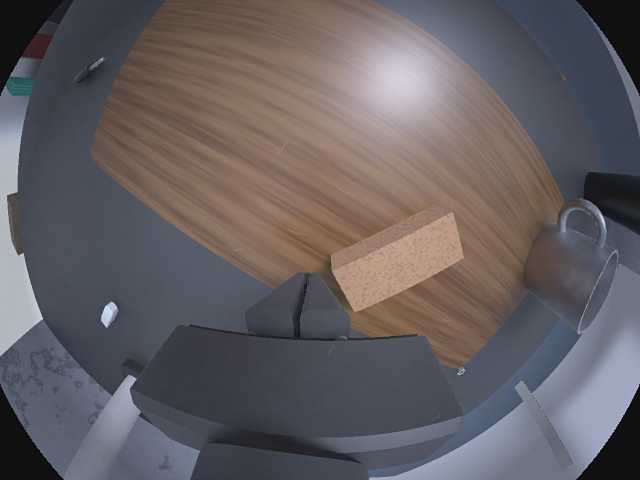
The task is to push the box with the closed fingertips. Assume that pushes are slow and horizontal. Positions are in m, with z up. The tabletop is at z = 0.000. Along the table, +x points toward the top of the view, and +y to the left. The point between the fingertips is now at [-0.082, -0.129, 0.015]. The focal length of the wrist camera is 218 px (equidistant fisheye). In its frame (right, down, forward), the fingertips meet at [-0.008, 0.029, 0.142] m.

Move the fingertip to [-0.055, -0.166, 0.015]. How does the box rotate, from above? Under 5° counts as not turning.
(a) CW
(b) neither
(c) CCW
a
